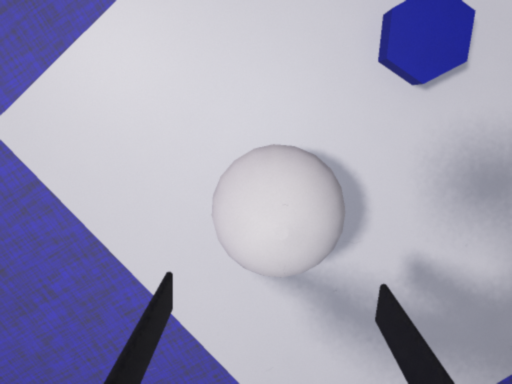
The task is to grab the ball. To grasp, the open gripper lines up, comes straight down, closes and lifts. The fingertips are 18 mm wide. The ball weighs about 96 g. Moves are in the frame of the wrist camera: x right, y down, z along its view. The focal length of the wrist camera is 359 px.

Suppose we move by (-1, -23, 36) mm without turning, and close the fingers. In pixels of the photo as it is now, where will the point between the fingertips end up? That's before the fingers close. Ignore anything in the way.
(269, 232)

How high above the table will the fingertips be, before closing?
38 mm

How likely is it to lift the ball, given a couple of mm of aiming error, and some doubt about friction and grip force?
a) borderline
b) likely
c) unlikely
b

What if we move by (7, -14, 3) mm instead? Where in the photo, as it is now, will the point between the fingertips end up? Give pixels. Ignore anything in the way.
(291, 262)

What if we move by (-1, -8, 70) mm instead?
(268, 249)

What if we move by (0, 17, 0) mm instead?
(275, 337)

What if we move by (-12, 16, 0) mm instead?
(246, 335)

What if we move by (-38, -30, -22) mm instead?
(171, 230)

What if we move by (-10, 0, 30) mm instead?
(251, 279)

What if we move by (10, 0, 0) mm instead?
(298, 298)
